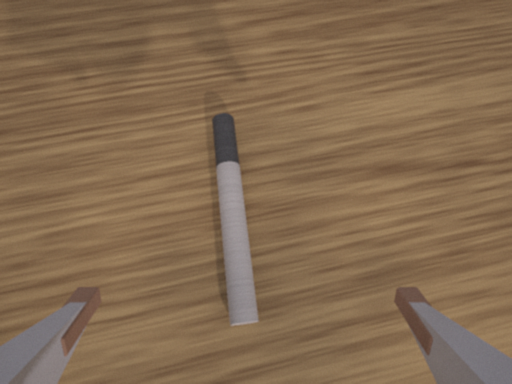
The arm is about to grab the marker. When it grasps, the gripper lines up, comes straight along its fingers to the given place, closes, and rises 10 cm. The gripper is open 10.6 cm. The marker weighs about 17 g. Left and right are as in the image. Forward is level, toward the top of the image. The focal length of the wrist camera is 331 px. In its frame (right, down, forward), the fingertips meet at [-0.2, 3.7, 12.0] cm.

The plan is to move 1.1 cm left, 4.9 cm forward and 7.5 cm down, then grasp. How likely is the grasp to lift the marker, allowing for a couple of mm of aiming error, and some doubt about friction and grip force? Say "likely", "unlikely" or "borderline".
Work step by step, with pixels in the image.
Open fingertips: [148, 229] and [316, 230]
Their height above the table: 0.7 cm
Way in: clear.
The fingers overlap it by 1.4 cm from their tips.
Width at the pads: 1.6 cm
Once gripped, the pads press on it about 10° from head-on.
Weight: about 17 g
Center of mass: [232, 207]
The pads can hold that.
Answer: likely

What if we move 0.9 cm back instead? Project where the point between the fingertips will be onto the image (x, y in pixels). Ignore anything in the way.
[248, 320]

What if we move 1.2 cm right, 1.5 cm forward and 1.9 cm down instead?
[276, 263]
